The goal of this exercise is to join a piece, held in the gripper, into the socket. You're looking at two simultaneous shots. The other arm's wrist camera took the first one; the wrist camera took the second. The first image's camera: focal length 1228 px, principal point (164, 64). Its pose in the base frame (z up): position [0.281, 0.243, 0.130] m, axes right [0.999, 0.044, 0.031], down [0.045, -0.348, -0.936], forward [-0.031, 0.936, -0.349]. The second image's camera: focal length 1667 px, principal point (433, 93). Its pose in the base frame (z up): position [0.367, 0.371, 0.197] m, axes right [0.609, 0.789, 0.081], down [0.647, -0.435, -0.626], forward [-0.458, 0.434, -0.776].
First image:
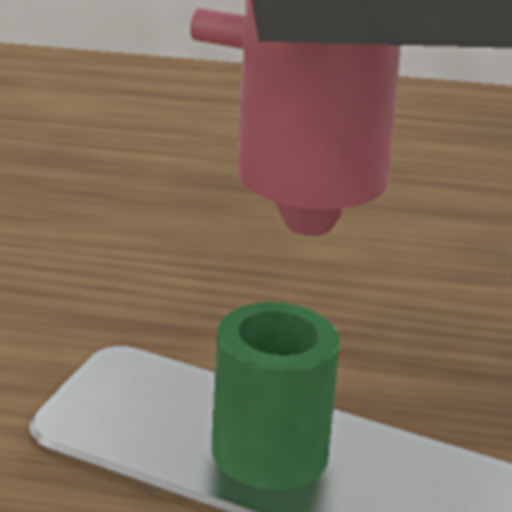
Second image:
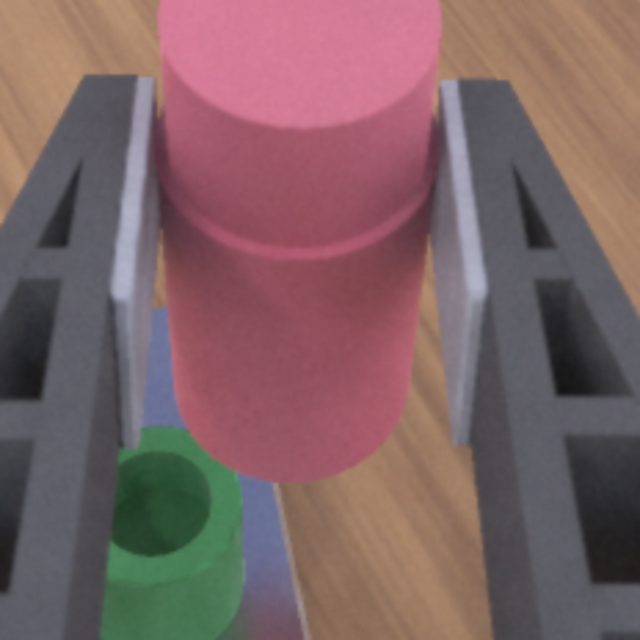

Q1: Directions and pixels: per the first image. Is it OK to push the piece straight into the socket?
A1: Not yet. Move the piece 3.4 mm left and 14.9 mm toward the camera. Then guide it straight in.
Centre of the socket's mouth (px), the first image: (278, 332)
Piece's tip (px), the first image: (308, 224)
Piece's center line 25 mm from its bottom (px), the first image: (319, 81)
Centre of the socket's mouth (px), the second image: (154, 502)
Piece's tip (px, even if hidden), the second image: (291, 417)
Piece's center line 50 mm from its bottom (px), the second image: (298, 128)
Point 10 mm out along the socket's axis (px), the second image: (150, 461)
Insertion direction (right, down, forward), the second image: [-0.08, 0.63, 0.78]
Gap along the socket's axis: 11.3 mm
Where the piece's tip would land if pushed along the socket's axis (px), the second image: (289, 465)
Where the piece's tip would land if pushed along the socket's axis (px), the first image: (303, 285)
